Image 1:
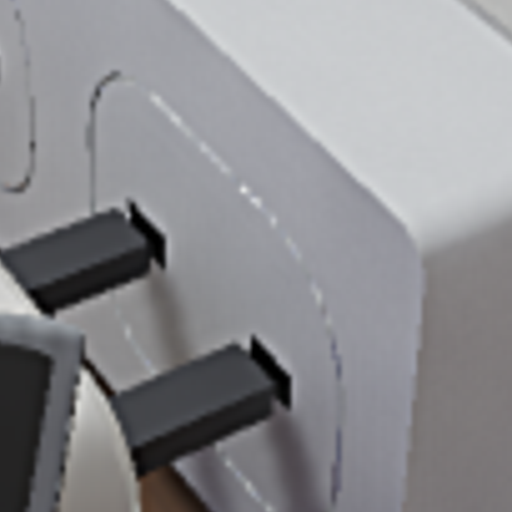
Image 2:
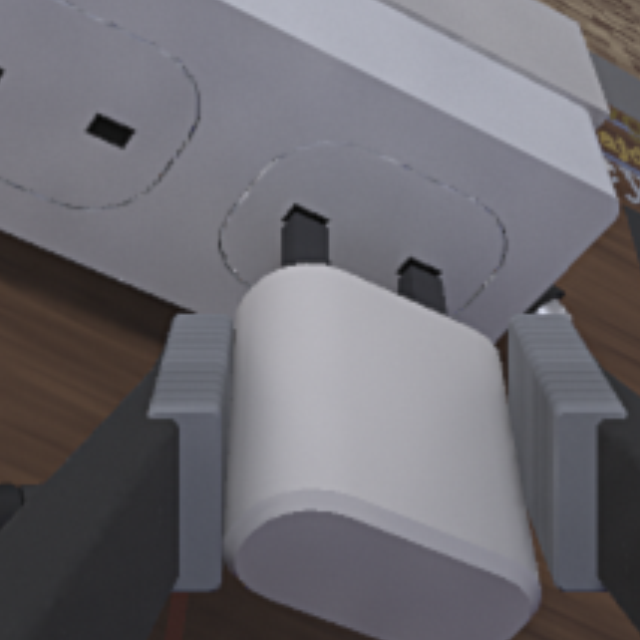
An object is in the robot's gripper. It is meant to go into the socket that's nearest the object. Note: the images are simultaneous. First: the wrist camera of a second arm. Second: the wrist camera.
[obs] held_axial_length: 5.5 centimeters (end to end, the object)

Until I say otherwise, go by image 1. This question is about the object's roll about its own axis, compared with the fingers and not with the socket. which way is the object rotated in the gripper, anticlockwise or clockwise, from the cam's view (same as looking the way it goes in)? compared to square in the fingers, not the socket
clockwise
